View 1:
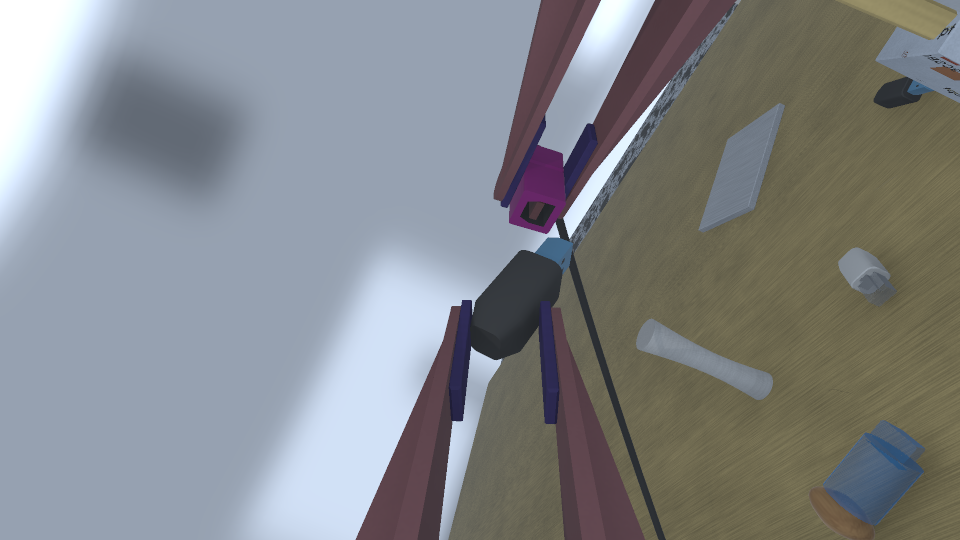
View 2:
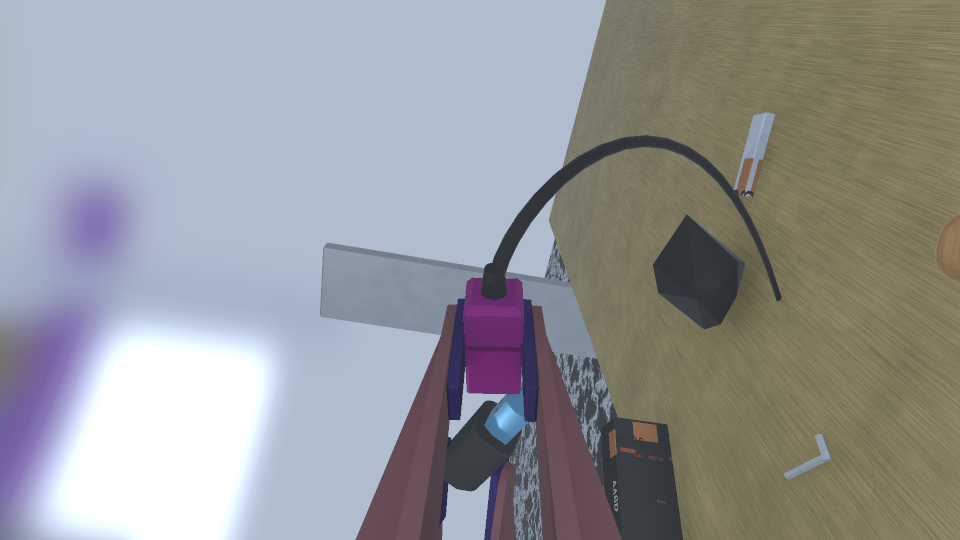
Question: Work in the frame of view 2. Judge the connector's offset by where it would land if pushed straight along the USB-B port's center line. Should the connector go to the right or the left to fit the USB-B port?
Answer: It should go to the left.
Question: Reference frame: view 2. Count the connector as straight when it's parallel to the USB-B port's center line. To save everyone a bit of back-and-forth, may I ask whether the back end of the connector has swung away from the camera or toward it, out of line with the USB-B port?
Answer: Away
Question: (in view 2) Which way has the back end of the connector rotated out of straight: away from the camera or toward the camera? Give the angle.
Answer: Away from the camera, 4°
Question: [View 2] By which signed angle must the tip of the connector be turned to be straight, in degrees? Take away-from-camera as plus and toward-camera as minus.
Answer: +4°
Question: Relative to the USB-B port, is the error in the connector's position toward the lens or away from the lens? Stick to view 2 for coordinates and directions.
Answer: Away from the lens
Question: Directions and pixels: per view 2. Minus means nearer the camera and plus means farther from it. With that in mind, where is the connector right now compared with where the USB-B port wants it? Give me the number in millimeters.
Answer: +1.2 mm
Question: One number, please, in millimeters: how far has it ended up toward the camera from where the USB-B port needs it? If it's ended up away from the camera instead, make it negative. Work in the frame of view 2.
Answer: -1.2 mm
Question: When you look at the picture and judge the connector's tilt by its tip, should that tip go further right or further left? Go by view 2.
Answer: The tip should go further left.
